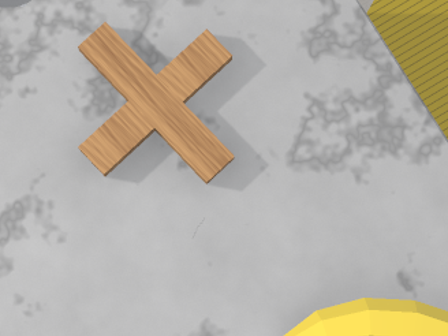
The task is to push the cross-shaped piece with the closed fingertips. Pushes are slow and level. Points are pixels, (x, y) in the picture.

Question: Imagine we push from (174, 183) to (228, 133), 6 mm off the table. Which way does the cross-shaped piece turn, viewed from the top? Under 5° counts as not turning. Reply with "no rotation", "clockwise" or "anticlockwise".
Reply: anticlockwise
